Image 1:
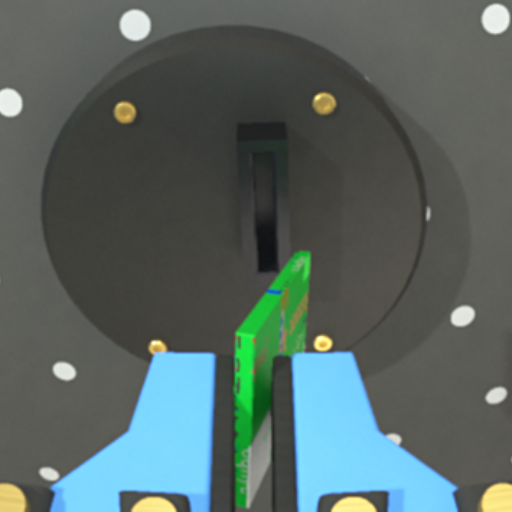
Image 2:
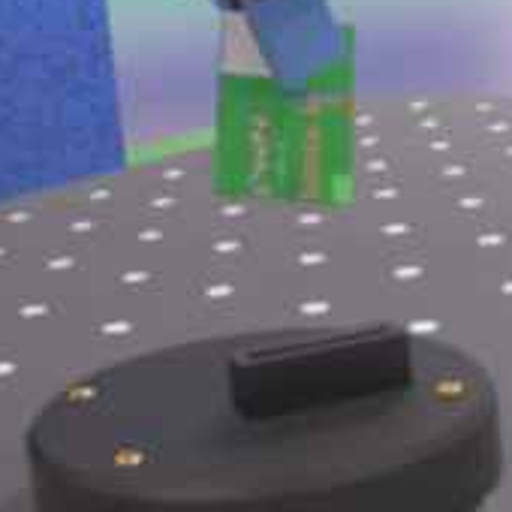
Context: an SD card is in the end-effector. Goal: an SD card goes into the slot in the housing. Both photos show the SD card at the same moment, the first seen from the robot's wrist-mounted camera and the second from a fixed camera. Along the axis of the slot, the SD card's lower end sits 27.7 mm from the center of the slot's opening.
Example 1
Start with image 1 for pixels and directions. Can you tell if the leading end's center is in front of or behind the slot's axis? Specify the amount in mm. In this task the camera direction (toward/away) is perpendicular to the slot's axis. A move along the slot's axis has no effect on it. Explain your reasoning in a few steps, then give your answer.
Image 1: leading end at [299, 323], slot at [265, 216]
Image 2: leading end at [282, 199], slot at [317, 342]
Let g be the gap along the axis, d the offset away from image 1's camera, and s the offset to the right in image 1
s ≈ 4.7 mm
In image 1 it looks 17.0 mm out along the axis: 0.46 g + 0.89 d - 0.04 s = 17.0
In image 2 it looks 24.6 mm out along the axis: 0.96 g - 0.1 d - 0.27 s = 24.6
Solving: g = 27.5 mm, d = 5.1 mm
=> 5.1 mm behind
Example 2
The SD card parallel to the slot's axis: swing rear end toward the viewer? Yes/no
No
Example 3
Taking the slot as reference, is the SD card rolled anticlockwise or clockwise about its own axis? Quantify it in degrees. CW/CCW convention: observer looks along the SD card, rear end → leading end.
3 degrees clockwise
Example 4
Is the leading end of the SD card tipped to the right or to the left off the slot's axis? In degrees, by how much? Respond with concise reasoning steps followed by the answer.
Leading end at [299, 323]
30 mm back along its center line: [247, 419]
If it were straight, that would be at [314, 467]
The difference has a component of 63.5 px to the left
At about 8.49 px/mm, that's 63.5 / 8.49 = 7.5 mm
Its rear end leans asin(7.5 / 30) = 14° that way, so its leading end points to the right
=> 14 degrees right
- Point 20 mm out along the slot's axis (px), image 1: [267, 272]
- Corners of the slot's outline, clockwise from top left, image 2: [245, 353], [379, 326], [387, 331], [252, 358]
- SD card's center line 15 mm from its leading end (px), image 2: [285, 114]
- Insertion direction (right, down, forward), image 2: [0.11, 0.99, 0.11]
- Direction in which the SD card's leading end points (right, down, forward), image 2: [-0.04, 0.98, -0.21]
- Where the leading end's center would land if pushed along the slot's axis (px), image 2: [299, 354]
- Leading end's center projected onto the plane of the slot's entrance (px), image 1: [291, 238]
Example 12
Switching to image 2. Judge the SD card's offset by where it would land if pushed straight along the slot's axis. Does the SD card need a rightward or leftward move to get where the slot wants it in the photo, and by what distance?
Rightward, 3.2 mm
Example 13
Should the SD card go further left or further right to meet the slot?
right
